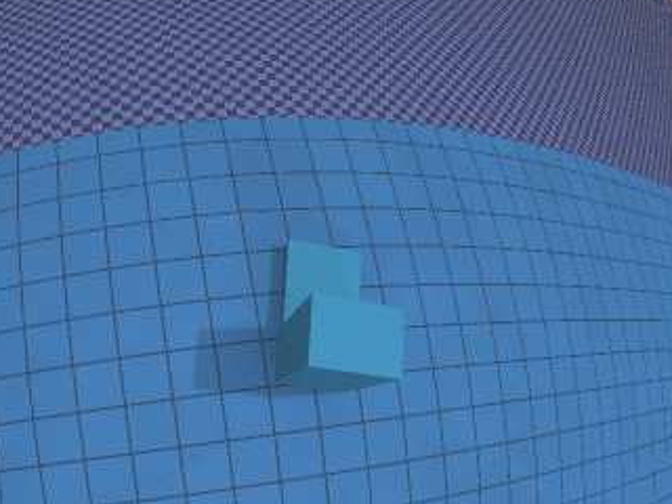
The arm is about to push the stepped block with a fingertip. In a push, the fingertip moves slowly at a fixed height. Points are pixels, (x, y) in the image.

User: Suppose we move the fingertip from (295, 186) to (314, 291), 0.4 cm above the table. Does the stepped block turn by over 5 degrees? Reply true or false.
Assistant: false
